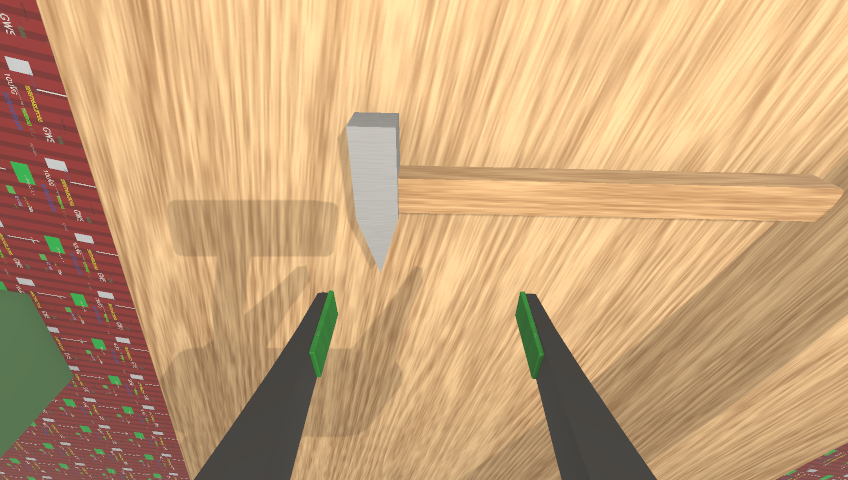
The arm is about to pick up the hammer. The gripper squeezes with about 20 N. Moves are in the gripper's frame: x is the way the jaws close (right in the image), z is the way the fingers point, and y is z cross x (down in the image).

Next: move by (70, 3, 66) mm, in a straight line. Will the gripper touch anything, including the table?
No

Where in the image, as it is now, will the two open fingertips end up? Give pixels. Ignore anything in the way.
(504, 210) and (629, 210)

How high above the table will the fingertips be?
27 mm

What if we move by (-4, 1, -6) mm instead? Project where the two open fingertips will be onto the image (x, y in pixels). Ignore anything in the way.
(321, 317) and (508, 318)

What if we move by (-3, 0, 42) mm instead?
(350, 232) and (491, 233)

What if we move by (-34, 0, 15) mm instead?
(254, 272) and (417, 272)

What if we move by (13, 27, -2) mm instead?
(379, 357) and (542, 358)

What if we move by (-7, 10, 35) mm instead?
(340, 260) and (481, 261)

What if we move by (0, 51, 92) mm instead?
(378, 254) and (475, 255)

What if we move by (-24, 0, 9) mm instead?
(275, 284) and (445, 284)

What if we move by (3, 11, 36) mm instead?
(363, 261) and (503, 262)
